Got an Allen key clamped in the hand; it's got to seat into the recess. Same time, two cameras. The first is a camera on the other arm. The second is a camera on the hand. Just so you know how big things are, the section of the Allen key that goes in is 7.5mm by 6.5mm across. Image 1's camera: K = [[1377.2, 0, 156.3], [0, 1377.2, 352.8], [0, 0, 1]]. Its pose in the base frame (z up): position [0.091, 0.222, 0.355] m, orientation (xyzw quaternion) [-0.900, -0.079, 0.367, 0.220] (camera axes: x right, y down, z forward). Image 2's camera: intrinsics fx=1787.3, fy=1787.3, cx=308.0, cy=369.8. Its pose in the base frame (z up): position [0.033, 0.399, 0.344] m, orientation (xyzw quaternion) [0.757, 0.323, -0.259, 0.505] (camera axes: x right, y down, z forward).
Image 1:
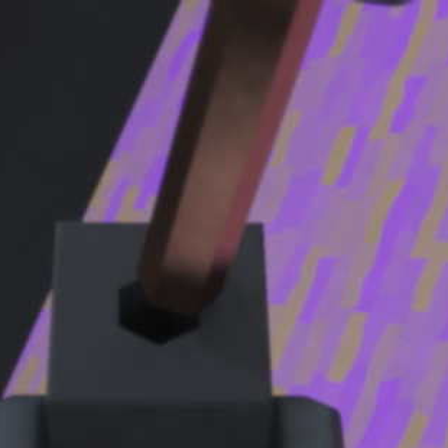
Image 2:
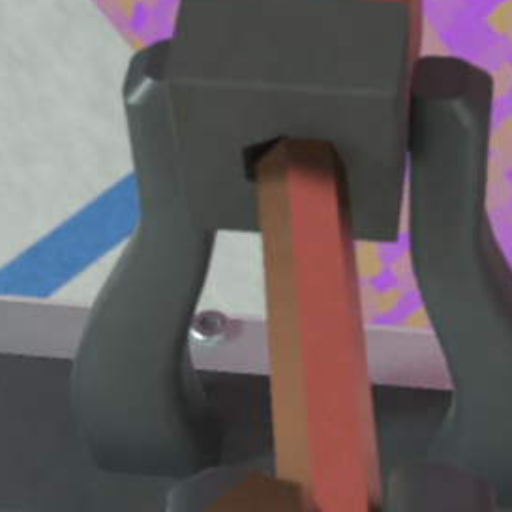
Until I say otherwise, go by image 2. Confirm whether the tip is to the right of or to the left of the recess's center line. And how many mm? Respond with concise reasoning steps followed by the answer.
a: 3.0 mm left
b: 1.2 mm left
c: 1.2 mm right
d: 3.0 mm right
Tip at (301,162), recess at (285,167)
Gap along the axis ≈ 0.7 mm
Pushed straight in, it lands at (302,155)
Its miss has a component of 15.0 px to the right
Scale that way ≈ 12.17 px/mm
Offset = 15.0 / 12.17 = 1.2 mm
So: c
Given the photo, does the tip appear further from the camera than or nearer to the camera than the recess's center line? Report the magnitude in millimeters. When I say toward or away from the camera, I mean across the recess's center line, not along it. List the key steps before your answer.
Image 2: tip at (301,162), recess at (285,167)
Image 1: tip at (177,287), recess at (159,307)
Let g be the gap along the axis, d the offset away from image 2's camera, and s the offset to the right in image 2
s ≈ 1.2 mm
In image 2 it looks -0.6 mm out along the axis: 0.78 g + 0.62 d = -0.6
In image 1 it looks 1.7 mm out along the axis: 0.6 g - 0.79 d - 0.12 s = 1.7
Solving: g = 0.7 mm, d = -1.8 mm
So: nearer, 1.8 mm
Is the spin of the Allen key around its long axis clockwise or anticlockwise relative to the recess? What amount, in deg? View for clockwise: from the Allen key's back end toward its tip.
anticlockwise, 19 degrees
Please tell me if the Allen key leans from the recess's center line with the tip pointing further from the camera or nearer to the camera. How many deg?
further, 5 degrees
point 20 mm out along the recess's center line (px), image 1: (160,142)
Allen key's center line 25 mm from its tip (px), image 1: (248,58)
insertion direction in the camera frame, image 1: [0.00, 0.57, 0.82]
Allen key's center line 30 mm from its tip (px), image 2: (327,468)
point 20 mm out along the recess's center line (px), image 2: (251,369)
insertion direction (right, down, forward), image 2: [0.12, -0.84, 0.53]
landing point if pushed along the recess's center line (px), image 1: (177,292)
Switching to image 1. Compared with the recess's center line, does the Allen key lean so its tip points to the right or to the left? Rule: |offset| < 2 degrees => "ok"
left
